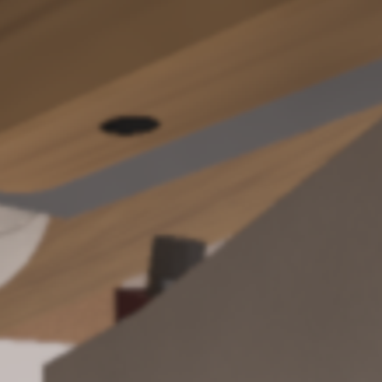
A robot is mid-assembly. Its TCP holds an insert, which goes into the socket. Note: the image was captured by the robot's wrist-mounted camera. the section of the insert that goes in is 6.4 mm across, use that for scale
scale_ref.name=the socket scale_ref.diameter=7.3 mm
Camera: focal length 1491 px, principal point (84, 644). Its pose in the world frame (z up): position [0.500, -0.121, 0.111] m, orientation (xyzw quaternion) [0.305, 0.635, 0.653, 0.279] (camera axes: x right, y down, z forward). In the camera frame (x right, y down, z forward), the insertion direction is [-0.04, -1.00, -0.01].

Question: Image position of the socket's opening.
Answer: (129, 125)

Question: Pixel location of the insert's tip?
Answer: (180, 239)

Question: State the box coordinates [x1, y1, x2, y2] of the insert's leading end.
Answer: [152, 234, 207, 244]

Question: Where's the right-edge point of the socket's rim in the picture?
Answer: (160, 123)

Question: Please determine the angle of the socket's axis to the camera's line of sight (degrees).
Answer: 71°

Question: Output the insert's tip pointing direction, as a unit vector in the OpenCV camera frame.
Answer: [0.13, -0.92, -0.37]

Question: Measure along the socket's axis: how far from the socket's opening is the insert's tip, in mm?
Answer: 14.1 mm

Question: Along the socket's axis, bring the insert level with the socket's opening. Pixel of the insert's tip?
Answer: (174, 117)

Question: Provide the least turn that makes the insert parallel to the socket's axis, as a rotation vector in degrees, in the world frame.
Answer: [7, -23, 0]

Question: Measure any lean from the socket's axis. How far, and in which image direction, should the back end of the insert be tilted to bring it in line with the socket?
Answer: 11° to the right

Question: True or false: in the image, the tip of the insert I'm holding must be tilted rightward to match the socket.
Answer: False

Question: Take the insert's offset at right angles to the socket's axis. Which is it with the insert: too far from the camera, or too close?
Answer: Too close to the camera, 1.9 mm.

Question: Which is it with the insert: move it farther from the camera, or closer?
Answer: Move it farther from the camera, 1.9 mm.

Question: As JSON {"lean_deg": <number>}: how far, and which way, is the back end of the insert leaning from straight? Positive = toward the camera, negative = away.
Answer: {"lean_deg": -21}

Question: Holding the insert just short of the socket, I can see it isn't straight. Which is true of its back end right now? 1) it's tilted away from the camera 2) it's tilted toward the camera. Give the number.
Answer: 1

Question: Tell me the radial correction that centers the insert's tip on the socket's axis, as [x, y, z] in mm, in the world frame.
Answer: [5.1, -2.4, 0.0]

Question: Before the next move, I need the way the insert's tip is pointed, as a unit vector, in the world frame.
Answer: [-0.39, -0.11, -0.92]

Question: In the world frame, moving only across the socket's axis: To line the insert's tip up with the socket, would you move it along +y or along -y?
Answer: -y

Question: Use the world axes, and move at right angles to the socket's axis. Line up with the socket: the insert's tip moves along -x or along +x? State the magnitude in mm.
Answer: +x, 5.1 mm
